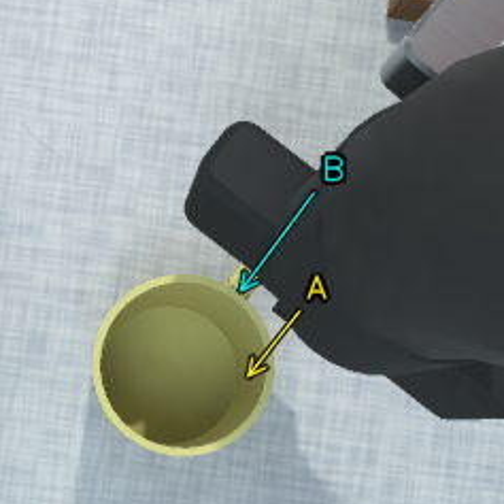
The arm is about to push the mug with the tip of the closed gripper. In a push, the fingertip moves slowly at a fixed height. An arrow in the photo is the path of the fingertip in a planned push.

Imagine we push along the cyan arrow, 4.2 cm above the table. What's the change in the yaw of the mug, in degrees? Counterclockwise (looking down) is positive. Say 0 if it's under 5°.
0
